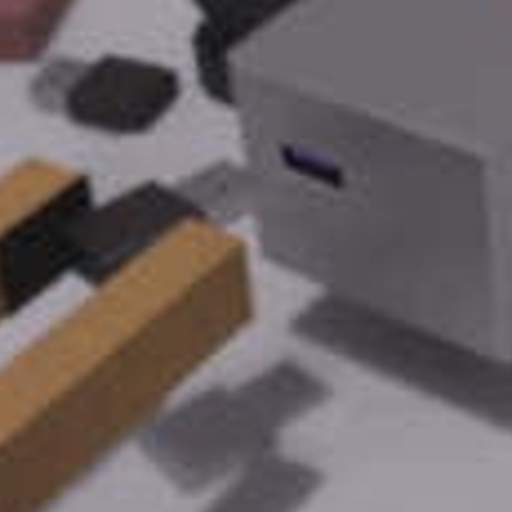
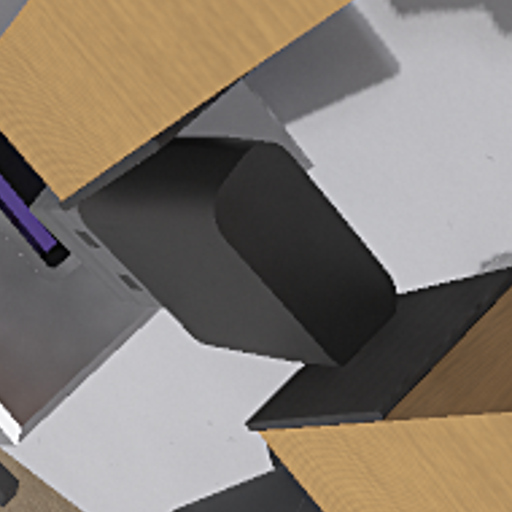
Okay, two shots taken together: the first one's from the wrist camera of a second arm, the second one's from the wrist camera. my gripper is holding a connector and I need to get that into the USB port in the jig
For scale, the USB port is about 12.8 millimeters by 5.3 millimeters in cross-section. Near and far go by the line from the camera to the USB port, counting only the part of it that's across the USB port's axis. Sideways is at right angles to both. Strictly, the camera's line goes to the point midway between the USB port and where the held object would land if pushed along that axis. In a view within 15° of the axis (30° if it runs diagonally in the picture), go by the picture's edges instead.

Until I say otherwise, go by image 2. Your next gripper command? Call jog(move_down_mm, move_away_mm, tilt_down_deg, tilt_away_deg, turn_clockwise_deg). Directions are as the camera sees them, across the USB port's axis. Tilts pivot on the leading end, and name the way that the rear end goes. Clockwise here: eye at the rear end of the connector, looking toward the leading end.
jog(-5.4, 0.0, -14, -4, 10)
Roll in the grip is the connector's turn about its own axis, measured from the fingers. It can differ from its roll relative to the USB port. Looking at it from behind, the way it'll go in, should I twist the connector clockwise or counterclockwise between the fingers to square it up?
clockwise
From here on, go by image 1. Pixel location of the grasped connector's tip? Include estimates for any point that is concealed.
(247, 179)
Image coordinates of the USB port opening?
(312, 166)
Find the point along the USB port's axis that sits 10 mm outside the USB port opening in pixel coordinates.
(270, 200)
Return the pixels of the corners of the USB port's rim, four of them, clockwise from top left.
(278, 140), (342, 165), (345, 193), (282, 167)
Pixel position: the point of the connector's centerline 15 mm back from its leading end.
(166, 222)
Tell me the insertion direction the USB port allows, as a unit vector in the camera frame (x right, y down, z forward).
[0.56, -0.45, 0.69]
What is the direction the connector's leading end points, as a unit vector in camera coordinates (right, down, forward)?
[0.75, -0.38, 0.55]
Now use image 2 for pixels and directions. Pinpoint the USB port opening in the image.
(27, 198)
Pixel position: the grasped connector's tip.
(90, 236)
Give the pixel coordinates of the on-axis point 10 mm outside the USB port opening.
(64, 177)
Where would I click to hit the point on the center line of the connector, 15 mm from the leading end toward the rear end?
(190, 245)
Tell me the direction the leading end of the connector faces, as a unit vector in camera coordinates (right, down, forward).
[-0.49, -0.17, 0.85]
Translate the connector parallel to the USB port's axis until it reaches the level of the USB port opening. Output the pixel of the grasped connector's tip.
(54, 252)
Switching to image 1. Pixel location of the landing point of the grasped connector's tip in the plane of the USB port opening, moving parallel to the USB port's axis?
(285, 149)
